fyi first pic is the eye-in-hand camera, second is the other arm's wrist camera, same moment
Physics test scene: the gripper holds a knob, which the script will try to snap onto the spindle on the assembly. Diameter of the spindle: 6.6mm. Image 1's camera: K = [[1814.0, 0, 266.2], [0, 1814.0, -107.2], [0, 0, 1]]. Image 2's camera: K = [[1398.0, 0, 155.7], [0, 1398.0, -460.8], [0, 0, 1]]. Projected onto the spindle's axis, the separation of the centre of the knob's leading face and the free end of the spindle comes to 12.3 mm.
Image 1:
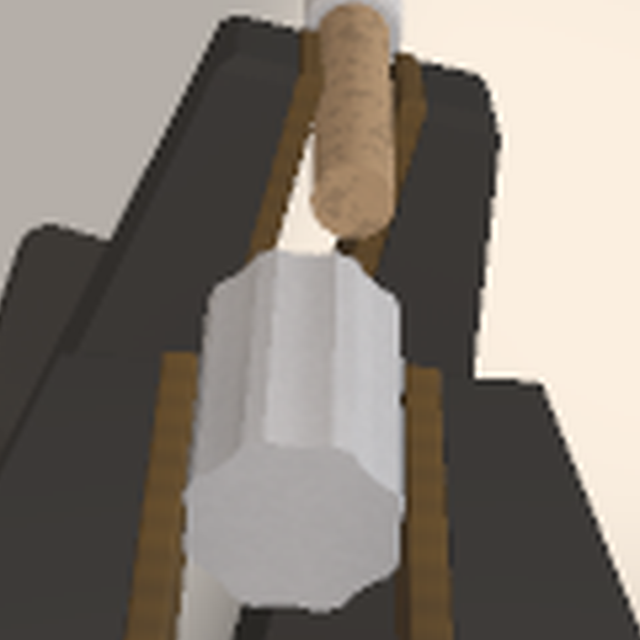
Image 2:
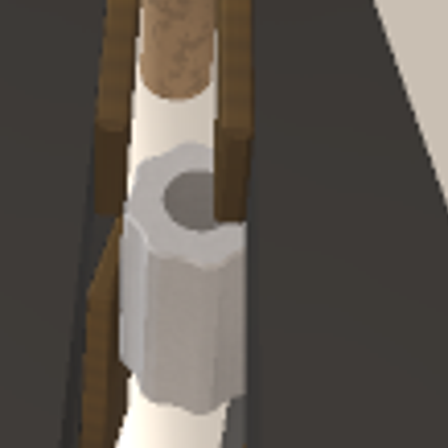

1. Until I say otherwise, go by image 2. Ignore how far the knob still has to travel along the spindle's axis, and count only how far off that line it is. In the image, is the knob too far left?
No
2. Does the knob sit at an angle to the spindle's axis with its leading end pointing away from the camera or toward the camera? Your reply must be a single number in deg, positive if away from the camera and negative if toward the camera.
+2
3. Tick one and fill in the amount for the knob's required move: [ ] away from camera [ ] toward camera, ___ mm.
Away from camera, 3.3 mm
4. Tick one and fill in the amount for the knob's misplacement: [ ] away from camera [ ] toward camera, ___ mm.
Toward camera, 3.3 mm
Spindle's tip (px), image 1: (352, 202)
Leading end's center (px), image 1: (303, 326)
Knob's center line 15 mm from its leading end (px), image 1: (294, 475)
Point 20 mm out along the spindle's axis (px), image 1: (352, 366)
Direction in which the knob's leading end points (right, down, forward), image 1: [0.05, -0.42, 0.90]
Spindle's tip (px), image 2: (176, 72)
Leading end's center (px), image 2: (199, 200)
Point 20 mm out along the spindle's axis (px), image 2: (168, 224)
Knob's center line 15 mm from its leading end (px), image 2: (193, 312)
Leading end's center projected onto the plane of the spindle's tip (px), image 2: (205, 103)
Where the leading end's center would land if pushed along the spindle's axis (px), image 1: (306, 229)
